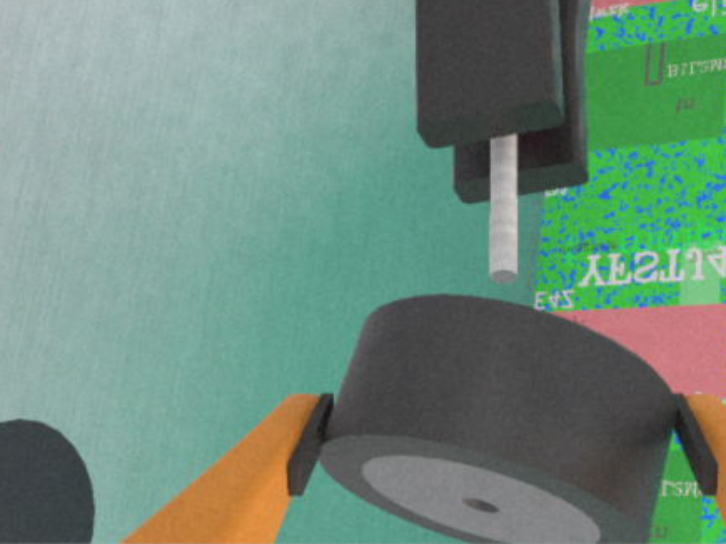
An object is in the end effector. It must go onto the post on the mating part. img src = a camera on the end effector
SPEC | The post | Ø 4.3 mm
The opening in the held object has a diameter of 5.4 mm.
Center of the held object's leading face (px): x=518, y=372
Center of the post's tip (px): x=503, y=276
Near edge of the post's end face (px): x=503, y=269
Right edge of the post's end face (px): x=517, y=276
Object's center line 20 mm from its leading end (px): x=481, y=501
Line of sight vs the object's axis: 68°
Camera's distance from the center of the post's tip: 17.9 cm
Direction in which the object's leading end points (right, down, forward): [0.27, -0.89, 0.37]

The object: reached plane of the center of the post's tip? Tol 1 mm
No
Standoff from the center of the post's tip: 18.0 mm
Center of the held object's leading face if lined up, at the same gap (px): x=503, y=382
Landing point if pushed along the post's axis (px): x=518, y=266

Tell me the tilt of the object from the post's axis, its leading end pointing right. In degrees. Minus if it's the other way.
15

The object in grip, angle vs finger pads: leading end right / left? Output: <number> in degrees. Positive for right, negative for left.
15

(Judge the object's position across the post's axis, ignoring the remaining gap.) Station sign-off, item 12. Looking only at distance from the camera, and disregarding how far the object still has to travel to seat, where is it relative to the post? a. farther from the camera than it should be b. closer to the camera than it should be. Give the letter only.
b

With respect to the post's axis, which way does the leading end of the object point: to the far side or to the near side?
Near side

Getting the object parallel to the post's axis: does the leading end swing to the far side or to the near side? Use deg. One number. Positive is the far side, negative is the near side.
3
